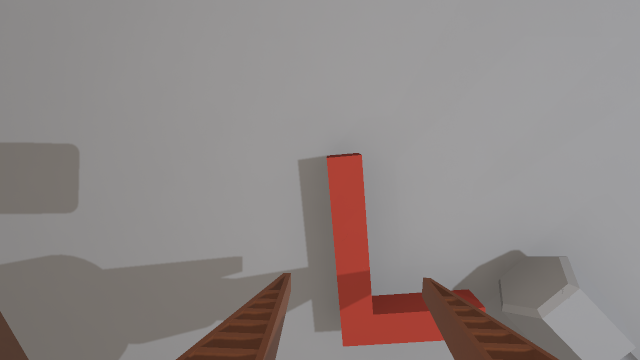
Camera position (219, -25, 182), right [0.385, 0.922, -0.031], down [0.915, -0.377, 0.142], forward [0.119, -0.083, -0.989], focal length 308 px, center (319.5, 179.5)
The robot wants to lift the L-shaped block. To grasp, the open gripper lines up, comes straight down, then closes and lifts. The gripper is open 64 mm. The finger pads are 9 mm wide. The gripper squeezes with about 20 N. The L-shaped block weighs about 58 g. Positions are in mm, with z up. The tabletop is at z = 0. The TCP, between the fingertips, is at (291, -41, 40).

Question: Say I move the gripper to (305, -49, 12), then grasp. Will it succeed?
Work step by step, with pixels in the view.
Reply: Open fingertips: (293, 285) and (403, 289)
Their height above the table: 12 mm
Way in: clear.
The fingers overlap it by 8 mm from their tips.
Width at the pads: 18 mm
Once gripped, the pads press on it head-on.
Weight: about 58 g
Center of mass: (377, 273), 16 mm horizontally from the middle of where it's gripped
The pads can hold that.
Answer: Yes

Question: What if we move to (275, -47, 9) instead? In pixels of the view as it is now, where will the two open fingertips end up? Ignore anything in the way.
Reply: (277, 236) and (386, 240)

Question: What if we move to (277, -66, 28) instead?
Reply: (240, 266) and (361, 270)
